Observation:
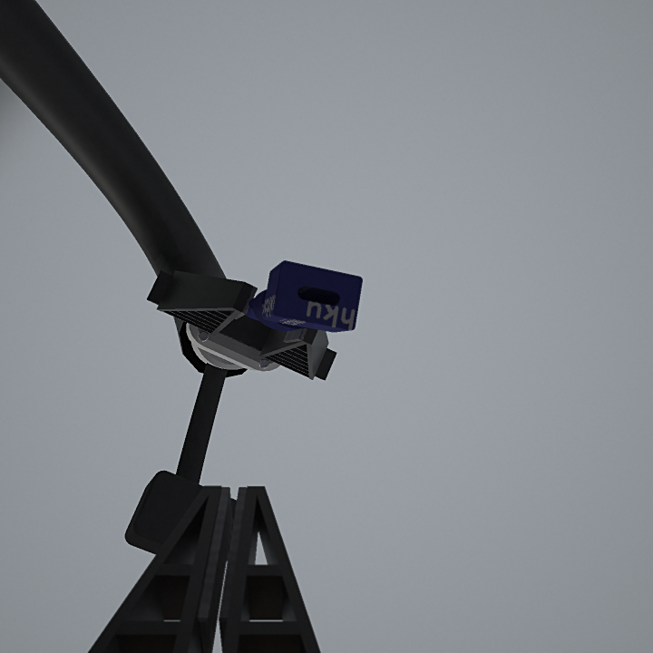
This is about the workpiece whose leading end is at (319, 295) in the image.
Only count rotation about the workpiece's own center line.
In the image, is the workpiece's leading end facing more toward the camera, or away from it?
toward
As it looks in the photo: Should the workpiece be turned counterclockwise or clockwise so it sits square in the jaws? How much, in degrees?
14.7° clockwise
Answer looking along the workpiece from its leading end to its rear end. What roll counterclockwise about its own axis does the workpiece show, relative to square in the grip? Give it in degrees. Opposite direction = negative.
14.7
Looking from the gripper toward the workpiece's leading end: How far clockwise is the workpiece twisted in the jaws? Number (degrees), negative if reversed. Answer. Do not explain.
14.7
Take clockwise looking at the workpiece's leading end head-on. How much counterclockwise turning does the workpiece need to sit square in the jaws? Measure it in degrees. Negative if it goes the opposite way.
-14.7
